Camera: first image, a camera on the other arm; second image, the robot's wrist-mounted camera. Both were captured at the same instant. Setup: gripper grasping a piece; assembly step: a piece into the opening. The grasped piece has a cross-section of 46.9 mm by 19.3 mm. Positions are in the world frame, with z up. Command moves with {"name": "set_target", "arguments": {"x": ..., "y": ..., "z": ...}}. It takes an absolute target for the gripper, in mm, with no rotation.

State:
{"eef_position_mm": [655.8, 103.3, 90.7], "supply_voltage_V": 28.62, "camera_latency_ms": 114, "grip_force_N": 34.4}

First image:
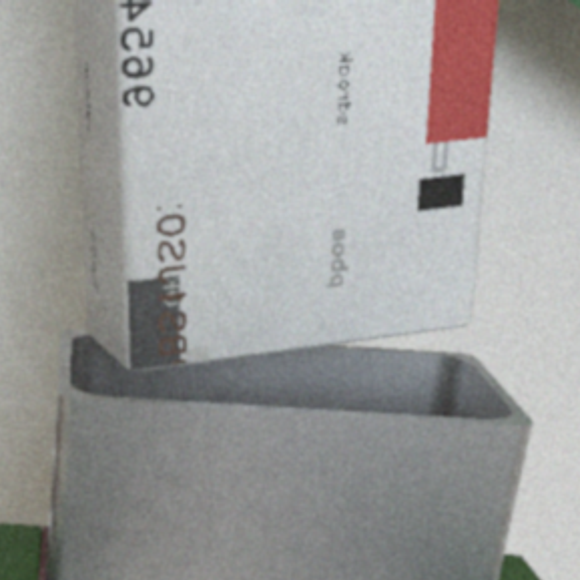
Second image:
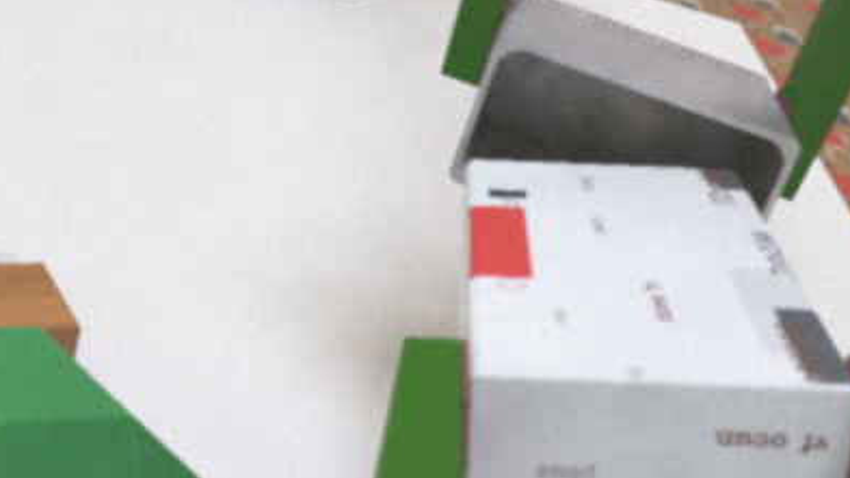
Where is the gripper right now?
[655.8, 103.3, 90.7]

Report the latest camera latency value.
114 ms
